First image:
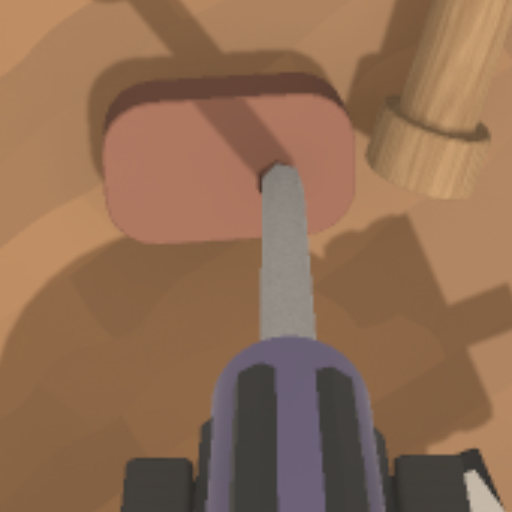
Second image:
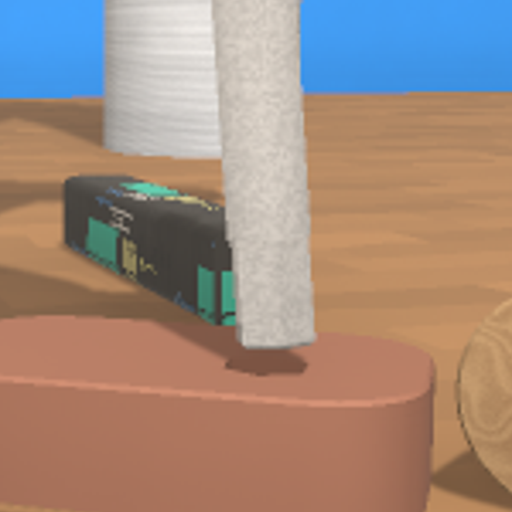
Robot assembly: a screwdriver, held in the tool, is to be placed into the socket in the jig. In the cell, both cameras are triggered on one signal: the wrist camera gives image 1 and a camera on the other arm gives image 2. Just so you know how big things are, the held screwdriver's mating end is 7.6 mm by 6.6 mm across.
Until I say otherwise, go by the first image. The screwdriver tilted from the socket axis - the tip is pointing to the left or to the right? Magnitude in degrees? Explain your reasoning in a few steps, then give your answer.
Tip at [282, 181]
50 mm back along its center line: [287, 312]
If it were straight, that would be at [320, 329]
The difference has a component of 28.1 px to the left
At about 6.94 px/mm, that's 28.1 / 6.94 = 4.0 mm
Its rear end leans asin(4.0 / 50) = 5° that way, so its tip points to the right
Answer: Right, 5°

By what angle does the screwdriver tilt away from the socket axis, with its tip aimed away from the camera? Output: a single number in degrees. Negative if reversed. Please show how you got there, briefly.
If it were straight, the screwdriver would be seen about 26° from end-on
It's seen about 22° from end-on
Its rear end leans 26 - 22 = 4° nearer to the camera, so its tip points further from the camera
Answer: +4

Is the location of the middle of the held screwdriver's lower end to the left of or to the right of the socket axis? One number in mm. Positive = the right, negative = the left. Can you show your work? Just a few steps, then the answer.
Tip at [282, 181], socket at [277, 180]
Gap along the axis ≈ 1.9 mm
Pushed straight in, it lands at [281, 177]
Its miss has a component of 4.9 px to the right
Scale that way ≈ 5.38 px/mm
Offset = 4.9 / 5.38 = 0.9 mm
Answer: +0.9

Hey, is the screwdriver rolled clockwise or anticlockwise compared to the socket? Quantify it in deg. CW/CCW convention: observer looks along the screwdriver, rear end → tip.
Anticlockwise, 18°

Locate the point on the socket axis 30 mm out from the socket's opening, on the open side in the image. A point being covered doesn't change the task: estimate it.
[296, 259]

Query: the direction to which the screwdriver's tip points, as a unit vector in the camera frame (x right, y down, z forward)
[0.05, -0.19, 0.98]

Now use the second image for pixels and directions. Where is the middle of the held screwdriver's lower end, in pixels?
[276, 345]

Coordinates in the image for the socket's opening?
[265, 365]

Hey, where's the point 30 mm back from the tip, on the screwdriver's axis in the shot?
[254, 22]

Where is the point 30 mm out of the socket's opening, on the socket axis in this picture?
[272, 40]

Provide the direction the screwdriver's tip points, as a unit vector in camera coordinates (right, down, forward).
[0.07, 1.00, 0.04]

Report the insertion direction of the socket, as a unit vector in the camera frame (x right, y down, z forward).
[0.00, 0.99, 0.12]

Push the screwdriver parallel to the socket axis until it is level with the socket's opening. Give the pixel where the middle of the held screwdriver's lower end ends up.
[275, 364]
